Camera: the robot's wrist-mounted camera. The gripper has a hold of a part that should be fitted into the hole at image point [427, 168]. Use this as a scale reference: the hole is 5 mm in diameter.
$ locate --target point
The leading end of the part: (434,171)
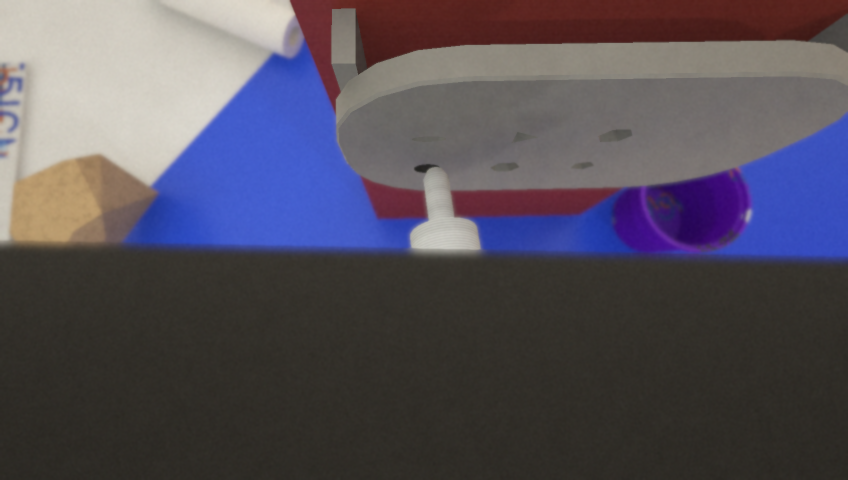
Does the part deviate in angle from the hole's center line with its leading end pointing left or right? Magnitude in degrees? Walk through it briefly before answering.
Leading end at (434,171)
10 mm back along its center line: (442,222)
If it were straight, that would be at (436,228)
The difference has a component of 5.4 px right
At about 5.97 px/mm, that's 5.4 / 5.97 = 0.9 mm
Its back end leans asin(0.9 / 10) = 5° that way, so its leading end points left
Answer: Left, 5 degrees
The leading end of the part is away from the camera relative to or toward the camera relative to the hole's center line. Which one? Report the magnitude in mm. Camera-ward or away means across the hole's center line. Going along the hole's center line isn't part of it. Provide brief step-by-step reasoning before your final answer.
Leading end at (434,171), hole at (427,168)
Gap along the axis ≈ 2.4 mm
Pushed straight in, it lands at (434,158)
Its miss has a component of 9.6 px toward the camera
Scale that way ≈ 1.87 px/mm
Offset = 9.6 / 1.87 = 5.1 mm
Answer: Toward, 5.1 mm
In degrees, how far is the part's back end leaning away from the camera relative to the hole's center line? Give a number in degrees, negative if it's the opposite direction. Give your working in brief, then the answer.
If it were straight, the part would be seen about 72° from end-on
It's seen about 57° from end-on
Its back end leans 72 - 57 = 15° toward the camera, so its leading end points away from the camera
Answer: -15
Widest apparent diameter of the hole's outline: 26 px
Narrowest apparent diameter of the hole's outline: 9 px
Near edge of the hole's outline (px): (426,164)
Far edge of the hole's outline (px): (427,172)
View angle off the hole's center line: 71 degrees
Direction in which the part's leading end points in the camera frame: [-0.11, -0.91, 0.40]
